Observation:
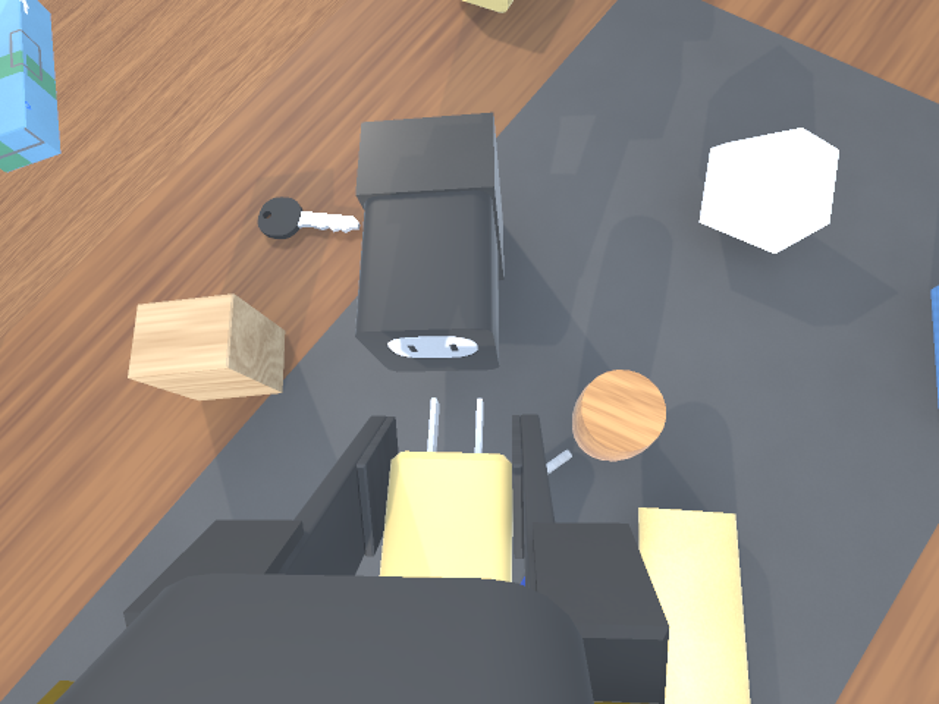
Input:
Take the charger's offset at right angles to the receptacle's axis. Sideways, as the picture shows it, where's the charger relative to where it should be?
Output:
Too far right
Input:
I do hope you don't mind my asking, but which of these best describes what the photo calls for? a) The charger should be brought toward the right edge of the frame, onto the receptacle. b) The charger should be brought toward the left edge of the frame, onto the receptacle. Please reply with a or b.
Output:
b
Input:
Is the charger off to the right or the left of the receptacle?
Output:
It's off to the right.
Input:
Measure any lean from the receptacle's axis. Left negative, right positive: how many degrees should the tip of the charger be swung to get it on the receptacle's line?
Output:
-2°
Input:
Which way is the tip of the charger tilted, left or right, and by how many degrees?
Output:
Right, 2 degrees
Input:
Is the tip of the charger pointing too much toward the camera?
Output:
No
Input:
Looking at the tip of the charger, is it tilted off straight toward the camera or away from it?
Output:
Away
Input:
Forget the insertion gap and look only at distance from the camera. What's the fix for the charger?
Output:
Move it away from the camera.
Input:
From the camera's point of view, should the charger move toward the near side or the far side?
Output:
Toward the far side.
